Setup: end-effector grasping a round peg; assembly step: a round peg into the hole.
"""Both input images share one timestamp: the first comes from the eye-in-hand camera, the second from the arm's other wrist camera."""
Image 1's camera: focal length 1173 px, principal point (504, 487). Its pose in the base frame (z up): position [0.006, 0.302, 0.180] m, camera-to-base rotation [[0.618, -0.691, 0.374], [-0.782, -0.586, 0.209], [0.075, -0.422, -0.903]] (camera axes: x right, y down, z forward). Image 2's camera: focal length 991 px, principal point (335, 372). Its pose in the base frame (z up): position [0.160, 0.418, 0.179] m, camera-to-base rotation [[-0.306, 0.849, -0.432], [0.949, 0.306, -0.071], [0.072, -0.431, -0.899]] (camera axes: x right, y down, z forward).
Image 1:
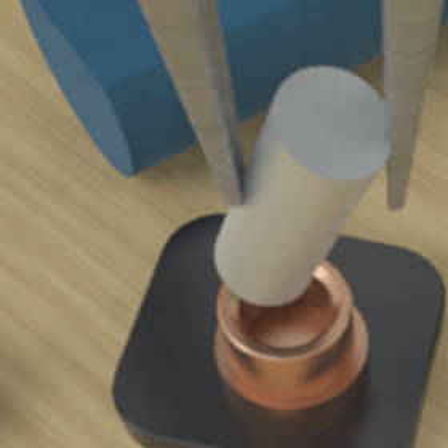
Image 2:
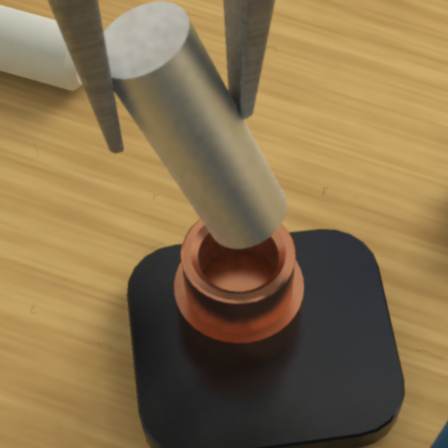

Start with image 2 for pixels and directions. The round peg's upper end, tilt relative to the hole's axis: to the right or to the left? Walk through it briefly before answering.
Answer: Bottom at (247, 214)
30 mm back along its center line: (171, 88)
If it were straight, that would be at (246, 91)
The difference has a component of 75.5 px to the left
At about 7.08 px/mm, that's 75.5 / 7.08 = 10.7 mm
Its upper end leans asin(10.7 / 30) = 21° that way, so its bottom points to the right
=> left

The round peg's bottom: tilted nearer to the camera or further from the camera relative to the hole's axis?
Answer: nearer

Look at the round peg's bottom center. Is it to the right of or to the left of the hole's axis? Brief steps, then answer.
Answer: Bottom at (247, 214), hole at (238, 252)
Gap along the axis ≈ 10.9 mm
Pushed straight in, it lands at (248, 249)
Its miss has a component of 9.9 px to the right
Scale that way ≈ 5.63 px/mm
Offset = 9.9 / 5.63 = 1.8 mm
=> right

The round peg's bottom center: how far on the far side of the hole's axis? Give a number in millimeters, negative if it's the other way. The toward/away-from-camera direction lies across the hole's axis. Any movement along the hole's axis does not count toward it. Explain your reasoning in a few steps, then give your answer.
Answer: Image 2: bottom at (247, 214), hole at (238, 252)
Image 1: bottom at (264, 259), hole at (284, 302)
Let g be the gap along the axis, d the offset away from image 2's camera, and s the offset to the right in image 2
s ≈ 1.8 mm
In image 2 it looks 6.4 mm out along the axis: 0.54 g + 0.84 d - 0.01 s = 6.4
In image 1 it looks 6.4 mm out along the axis: 0.56 g - 0.72 d + 0.41 s = 6.4
Solving: g = 10.9 mm, d = 0.6 mm
=> 0.6

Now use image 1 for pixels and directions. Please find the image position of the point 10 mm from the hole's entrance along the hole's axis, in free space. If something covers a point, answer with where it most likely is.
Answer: (278, 263)

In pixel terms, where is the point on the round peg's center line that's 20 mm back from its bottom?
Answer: (295, 198)

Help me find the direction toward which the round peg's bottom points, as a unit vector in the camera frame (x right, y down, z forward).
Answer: [-0.38, 0.22, 0.90]

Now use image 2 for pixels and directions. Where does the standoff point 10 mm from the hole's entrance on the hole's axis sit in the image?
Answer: (237, 220)

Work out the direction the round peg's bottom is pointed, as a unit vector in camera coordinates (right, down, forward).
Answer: [0.29, 0.47, 0.83]

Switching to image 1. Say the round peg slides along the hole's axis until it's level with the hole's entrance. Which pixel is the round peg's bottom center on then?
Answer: (272, 302)
